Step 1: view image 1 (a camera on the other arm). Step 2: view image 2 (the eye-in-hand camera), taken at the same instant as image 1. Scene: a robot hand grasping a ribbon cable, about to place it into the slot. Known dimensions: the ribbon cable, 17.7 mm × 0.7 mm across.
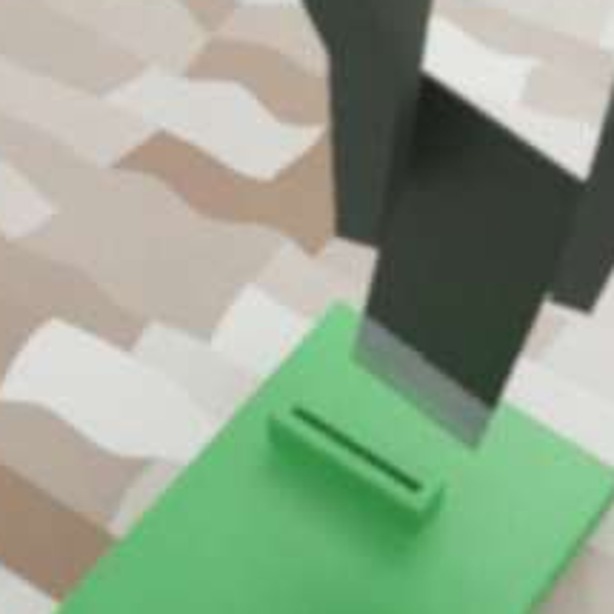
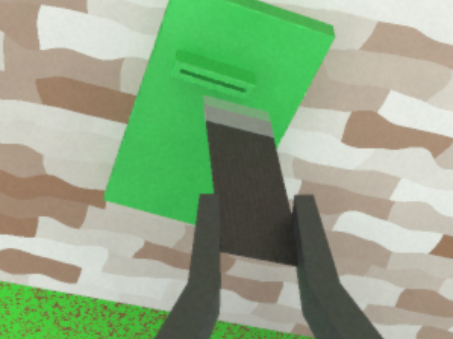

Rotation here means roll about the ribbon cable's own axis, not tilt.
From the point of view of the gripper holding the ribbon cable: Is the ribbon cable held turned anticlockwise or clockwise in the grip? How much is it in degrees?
20.3 degrees clockwise
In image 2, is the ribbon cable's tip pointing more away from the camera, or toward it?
Away
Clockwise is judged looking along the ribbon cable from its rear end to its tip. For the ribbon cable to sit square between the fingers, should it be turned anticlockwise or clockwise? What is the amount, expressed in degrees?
20.3 degrees anticlockwise
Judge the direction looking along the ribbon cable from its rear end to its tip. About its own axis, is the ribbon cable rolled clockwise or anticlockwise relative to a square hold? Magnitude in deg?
20.3 degrees clockwise
